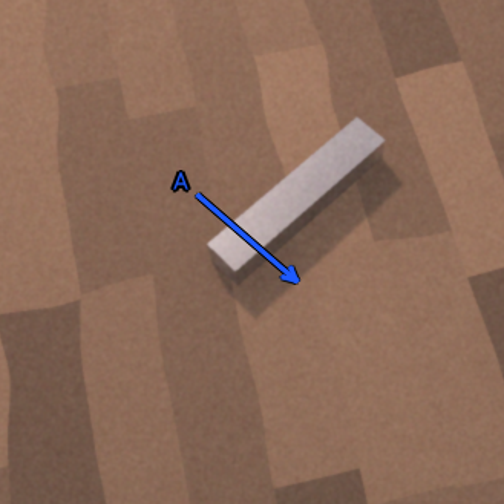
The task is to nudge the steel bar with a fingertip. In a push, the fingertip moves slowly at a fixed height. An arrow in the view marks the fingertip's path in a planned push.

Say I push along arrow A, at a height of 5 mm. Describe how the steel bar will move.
It slides, and turns counterclockwise by about 40° (seen from above).
